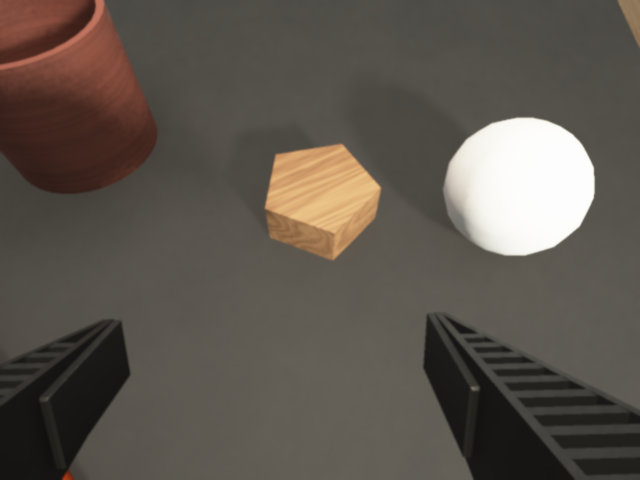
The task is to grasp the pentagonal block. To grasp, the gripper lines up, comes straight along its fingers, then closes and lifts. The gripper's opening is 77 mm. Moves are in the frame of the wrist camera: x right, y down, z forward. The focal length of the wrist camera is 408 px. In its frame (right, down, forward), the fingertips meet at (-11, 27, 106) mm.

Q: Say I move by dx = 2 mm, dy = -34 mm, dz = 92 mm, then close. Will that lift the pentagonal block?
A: No

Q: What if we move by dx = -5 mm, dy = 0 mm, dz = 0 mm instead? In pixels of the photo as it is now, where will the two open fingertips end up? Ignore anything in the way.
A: (106, 347) and (403, 340)

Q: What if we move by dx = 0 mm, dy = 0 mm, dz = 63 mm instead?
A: (199, 307) and (385, 303)

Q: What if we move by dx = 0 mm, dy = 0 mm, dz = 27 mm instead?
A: (166, 325) and (403, 320)

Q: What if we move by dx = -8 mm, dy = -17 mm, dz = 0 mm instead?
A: (96, 281) and (395, 275)

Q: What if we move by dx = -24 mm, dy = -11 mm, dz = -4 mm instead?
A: (25, 307) and (334, 301)

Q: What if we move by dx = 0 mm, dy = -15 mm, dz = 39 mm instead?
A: (178, 274) and (396, 270)
